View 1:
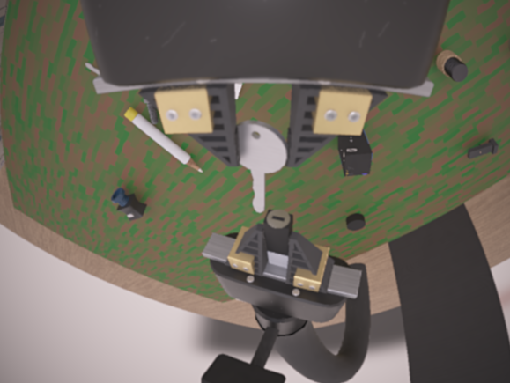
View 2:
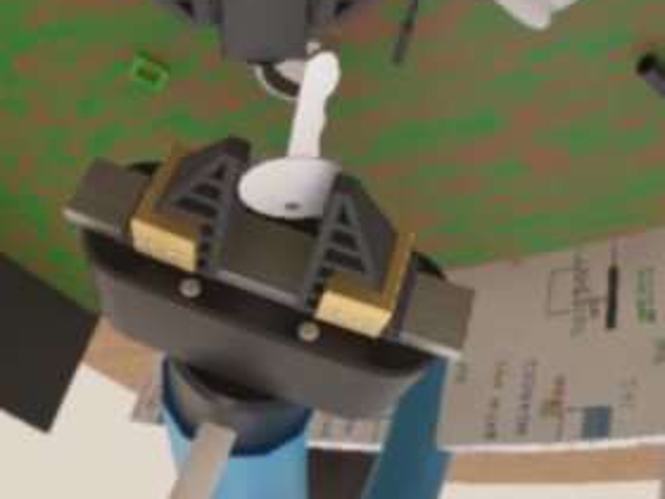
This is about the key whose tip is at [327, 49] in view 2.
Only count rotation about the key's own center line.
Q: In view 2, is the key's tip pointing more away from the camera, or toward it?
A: Toward
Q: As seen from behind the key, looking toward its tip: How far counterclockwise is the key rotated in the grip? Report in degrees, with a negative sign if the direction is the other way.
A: -20
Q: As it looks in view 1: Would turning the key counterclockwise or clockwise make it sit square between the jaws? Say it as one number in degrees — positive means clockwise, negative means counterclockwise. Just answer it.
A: -20
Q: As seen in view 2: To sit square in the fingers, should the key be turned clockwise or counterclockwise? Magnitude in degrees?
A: 20 degrees clockwise
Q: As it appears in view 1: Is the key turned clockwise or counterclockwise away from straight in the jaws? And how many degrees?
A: 20 degrees clockwise
